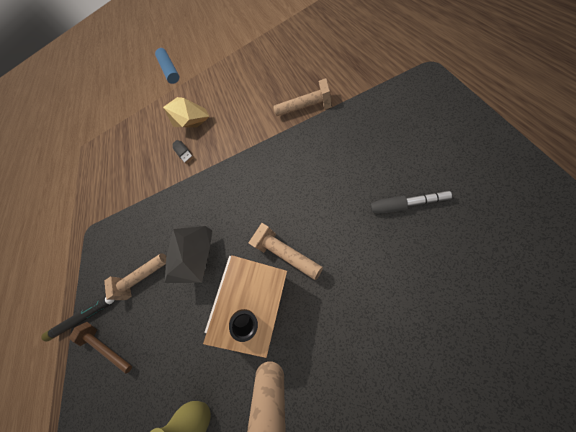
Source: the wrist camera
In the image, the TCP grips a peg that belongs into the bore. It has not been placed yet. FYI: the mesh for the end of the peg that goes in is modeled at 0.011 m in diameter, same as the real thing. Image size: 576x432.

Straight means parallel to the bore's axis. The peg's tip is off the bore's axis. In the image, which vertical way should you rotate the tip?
Down

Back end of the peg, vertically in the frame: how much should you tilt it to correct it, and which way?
14°, up

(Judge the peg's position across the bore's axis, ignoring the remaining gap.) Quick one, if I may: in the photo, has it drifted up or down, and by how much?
Down, 9.3 mm

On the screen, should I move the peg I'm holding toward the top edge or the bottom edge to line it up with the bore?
top

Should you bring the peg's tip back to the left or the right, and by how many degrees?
The left, 12°

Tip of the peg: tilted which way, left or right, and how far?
12° to the right

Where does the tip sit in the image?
(269, 375)

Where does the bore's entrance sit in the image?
(243, 326)

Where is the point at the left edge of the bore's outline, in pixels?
(233, 326)

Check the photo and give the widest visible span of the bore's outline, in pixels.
22 px

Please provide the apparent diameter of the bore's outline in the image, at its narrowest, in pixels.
19 px

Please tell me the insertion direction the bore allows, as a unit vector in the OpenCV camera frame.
[-0.23, 0.26, 0.94]

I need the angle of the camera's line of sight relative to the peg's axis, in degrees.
35°

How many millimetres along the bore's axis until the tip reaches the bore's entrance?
Hard to tell from nearly end-on: about 39 to 54 mm. A look from the side would help.

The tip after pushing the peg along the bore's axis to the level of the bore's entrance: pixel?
(256, 343)
